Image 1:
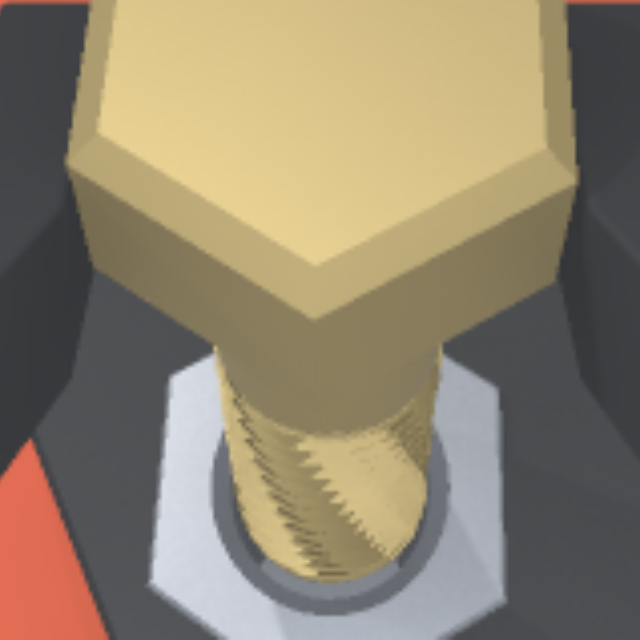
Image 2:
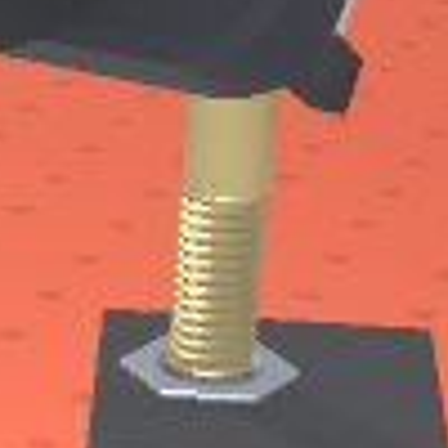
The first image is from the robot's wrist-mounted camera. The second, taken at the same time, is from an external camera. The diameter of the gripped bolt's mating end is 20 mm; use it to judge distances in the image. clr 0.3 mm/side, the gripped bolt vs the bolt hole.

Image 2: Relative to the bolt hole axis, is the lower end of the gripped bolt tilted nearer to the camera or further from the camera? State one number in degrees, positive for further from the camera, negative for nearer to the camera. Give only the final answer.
-0.2
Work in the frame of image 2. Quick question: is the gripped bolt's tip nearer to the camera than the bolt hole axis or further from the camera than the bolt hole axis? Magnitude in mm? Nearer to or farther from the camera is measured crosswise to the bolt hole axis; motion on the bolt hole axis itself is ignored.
0 mm
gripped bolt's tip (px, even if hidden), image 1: [330, 481]
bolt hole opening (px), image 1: [330, 482]
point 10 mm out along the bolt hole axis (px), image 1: [330, 449]
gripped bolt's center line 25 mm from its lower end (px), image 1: [329, 392]
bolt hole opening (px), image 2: [209, 364]
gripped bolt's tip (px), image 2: [209, 363]
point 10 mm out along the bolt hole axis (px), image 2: [213, 324]
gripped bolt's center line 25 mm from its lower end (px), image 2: [219, 261]
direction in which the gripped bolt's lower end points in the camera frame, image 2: [0.02, 0.90, 0.44]
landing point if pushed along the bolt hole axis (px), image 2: [209, 364]
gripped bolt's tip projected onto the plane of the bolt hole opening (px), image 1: [330, 482]
